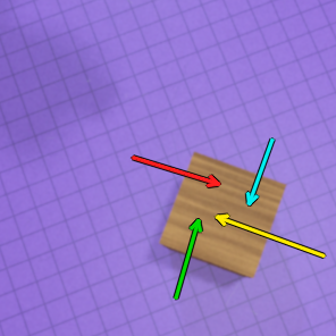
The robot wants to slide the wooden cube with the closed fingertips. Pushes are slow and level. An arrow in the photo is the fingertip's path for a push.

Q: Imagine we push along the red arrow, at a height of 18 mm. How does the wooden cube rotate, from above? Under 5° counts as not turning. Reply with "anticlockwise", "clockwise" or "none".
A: clockwise
